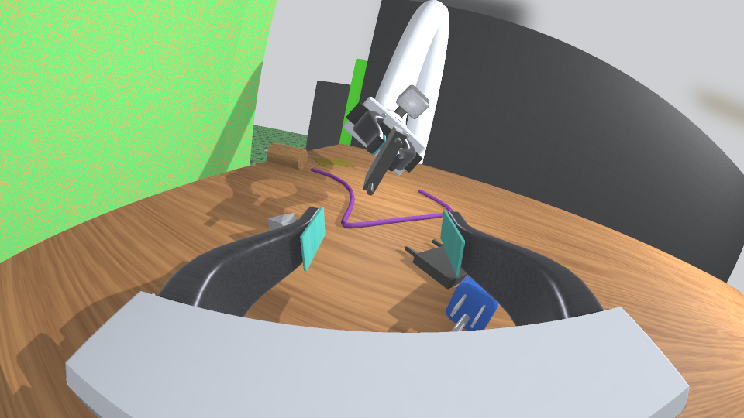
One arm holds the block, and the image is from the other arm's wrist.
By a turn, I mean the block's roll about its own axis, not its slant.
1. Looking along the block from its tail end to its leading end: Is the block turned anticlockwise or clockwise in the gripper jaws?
Clockwise
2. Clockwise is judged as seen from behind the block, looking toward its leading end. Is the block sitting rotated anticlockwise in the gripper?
No
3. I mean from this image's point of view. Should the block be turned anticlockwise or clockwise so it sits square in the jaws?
Clockwise
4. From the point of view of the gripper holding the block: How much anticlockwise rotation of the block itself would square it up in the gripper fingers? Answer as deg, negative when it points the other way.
13
